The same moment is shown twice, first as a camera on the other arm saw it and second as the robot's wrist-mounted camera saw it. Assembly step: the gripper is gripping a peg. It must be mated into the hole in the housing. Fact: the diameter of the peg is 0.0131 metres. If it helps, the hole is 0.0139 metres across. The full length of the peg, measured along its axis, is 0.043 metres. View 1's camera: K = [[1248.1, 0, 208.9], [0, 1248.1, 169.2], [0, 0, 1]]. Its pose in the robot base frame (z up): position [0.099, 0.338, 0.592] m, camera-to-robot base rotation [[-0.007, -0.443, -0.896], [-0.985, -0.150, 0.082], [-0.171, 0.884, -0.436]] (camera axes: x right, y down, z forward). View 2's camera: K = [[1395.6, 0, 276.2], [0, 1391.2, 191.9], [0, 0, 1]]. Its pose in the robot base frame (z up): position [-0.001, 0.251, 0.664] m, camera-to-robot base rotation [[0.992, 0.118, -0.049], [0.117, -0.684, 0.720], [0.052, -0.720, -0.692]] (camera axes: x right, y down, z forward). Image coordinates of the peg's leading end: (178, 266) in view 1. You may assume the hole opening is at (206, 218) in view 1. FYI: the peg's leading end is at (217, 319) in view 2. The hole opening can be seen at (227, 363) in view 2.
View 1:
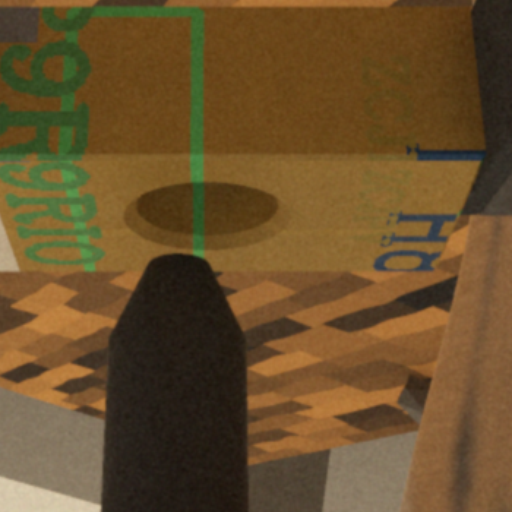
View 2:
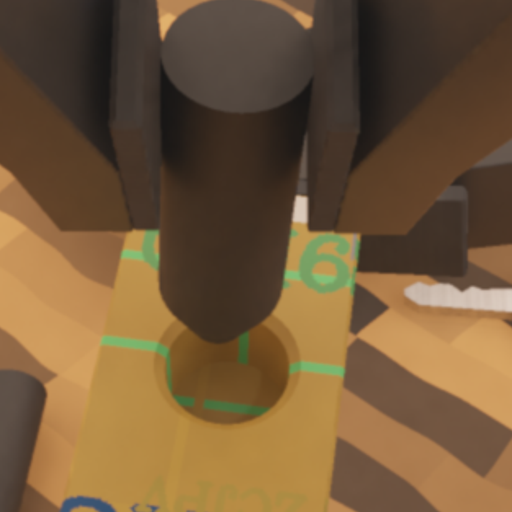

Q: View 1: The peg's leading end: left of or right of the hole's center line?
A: Left
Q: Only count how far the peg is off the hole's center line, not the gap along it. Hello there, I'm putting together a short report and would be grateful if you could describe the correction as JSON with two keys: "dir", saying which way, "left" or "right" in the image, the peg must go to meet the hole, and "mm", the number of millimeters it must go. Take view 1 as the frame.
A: {"dir": "right", "mm": 2.7}
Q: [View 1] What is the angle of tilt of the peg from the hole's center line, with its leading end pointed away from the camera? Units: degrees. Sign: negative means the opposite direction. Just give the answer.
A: +2.5
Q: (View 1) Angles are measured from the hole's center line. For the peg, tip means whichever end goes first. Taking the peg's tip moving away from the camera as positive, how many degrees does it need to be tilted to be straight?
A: -2.5°
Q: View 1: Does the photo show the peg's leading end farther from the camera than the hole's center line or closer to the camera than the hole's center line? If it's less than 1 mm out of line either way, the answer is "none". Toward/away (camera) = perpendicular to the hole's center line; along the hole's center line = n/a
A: Farther
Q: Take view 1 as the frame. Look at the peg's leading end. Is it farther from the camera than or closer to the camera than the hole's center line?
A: Farther
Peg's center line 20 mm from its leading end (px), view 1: (175, 470)
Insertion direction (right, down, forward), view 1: [0.00, -0.90, 0.44]
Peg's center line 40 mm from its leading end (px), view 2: (236, 79)
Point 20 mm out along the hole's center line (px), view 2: (227, 263)
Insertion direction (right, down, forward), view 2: [-0.03, 0.59, 0.81]
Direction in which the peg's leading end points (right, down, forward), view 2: [-0.07, 0.59, 0.80]
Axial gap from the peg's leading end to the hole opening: 0.0045 m
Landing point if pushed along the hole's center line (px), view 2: (217, 340)
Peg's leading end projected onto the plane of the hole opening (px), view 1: (179, 224)
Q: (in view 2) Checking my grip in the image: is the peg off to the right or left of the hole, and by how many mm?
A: Left, 1.1 mm
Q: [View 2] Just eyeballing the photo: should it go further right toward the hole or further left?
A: It should go further right.
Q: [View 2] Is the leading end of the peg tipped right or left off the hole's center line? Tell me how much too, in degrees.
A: Left, 2.5 deg
